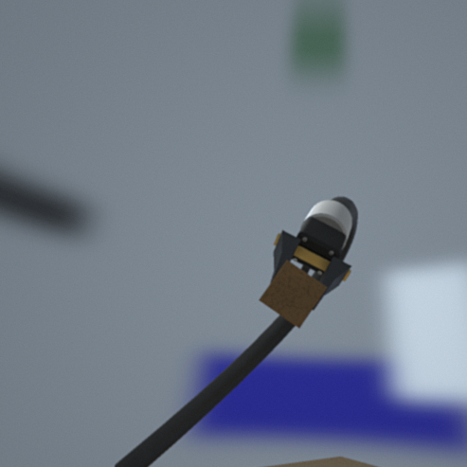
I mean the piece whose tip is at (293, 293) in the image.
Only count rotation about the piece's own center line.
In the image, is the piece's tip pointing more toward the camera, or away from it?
toward
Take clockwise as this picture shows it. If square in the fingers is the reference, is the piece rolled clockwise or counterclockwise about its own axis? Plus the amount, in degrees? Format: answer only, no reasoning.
7° clockwise
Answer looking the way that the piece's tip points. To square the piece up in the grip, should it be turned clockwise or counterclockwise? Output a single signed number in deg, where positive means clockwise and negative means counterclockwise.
7
